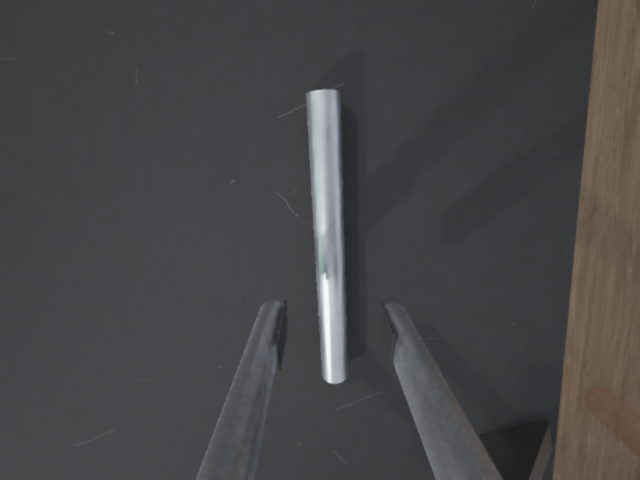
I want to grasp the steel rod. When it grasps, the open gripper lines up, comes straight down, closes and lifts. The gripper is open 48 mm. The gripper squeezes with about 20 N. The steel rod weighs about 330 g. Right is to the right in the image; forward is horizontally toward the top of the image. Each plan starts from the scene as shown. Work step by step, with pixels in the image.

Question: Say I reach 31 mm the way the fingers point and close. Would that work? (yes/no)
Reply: Open fingertips: (292, 289) and (367, 291)
Their height above the table: 6 mm
Way in: clear.
The fingers overlap it by 11 mm from their tips.
Width at the pads: 18 mm
Once gripped, the pads press on it head-on.
Weight: about 330 g
Center of mass: (329, 254), 25 mm horizontally from the middle of where it's gripped
The pads can hold that.
Answer: yes

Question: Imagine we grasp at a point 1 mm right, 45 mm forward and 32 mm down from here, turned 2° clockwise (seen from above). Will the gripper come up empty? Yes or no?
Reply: Open fingertips: (292, 218) and (373, 222)
Their height above the table: 6 mm
Way in: clear.
The fingers overlap it by 12 mm from their tips.
Width at the pads: 18 mm
Once gripped, the pads press on it head-on.
Weight: about 330 g
Center of mass: (329, 254), 20 mm horizontally from the middle of where it's gripped
The pads can hold that.
Answer: No

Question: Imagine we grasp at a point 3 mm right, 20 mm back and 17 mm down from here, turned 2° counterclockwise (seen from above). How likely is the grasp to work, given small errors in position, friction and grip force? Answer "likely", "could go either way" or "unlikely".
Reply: Open fingertips: (296, 331) and (376, 330)
Their height above the table: 21 mm
Way in: clear.
Between the pads: nothing. They close 3 mm short of it.
Answer: unlikely

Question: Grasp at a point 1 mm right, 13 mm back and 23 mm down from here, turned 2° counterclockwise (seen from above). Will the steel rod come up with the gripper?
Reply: Open fingertips: (293, 315) and (370, 314)
Their height above the table: 14 mm
Way in: clear.
The fingers overlap it by 3 mm from their tips.
They meet a corner or a slope.
That's too steep for friction to hold.
Answer: No

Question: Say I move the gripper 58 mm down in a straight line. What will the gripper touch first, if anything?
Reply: Path of the gripper's tip: (332, 317) to (328, 273)
Height above the table: 37 mm to -20 mm
After 38 mm, a finger hits the table at (368, 273).
Answer: The table

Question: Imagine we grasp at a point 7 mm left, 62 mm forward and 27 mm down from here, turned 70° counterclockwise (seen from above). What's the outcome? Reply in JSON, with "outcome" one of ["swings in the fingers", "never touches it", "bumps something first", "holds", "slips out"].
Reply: Open fingertips: (304, 232) and (335, 151)
Their height above the table: 11 mm
Way in: a finger hits the steel rod at (325, 146).
Answer: {"outcome": "bumps something first"}
